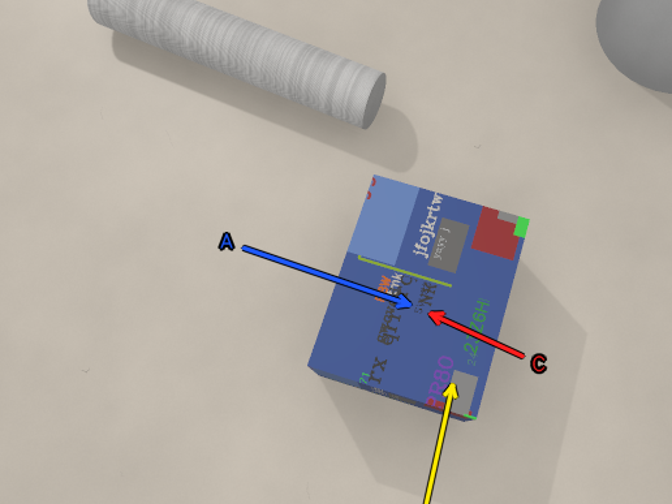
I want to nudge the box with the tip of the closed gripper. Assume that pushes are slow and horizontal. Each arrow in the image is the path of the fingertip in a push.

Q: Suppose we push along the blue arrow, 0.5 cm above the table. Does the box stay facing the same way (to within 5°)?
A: Yes.
